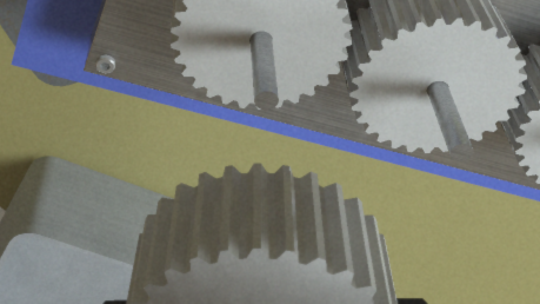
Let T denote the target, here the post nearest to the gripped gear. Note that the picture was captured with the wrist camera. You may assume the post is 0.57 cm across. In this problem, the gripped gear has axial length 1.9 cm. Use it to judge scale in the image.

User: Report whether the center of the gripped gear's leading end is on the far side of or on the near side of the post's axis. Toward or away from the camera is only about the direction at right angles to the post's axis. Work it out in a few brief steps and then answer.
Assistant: Leading end at (260, 261), post at (266, 100)
Gap along the axis ≈ 41.2 mm
Pushed straight on, it lands at (251, 110)
Its miss has a component of 8.9 px to the far side
Scale that way ≈ 3.28 px/mm
Offset = 8.9 / 3.28 = 2.7 mm
=> far side
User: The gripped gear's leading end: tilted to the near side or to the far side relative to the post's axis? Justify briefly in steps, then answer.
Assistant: If it were straight, the gripped gear would be seen about 52° from end-on
It's seen about 47° from end-on
Its back end leans 52 - 47 = 5° to the near side, so its leading end points to the far side
=> far side
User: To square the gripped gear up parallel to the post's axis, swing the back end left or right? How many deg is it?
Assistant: 3° right
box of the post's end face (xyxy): [254, 91, 278, 109]
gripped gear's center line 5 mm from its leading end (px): (260, 282)
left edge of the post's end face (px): (254, 101)
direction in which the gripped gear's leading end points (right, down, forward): [0.06, -0.44, 0.90]
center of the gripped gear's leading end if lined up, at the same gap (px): (279, 250)
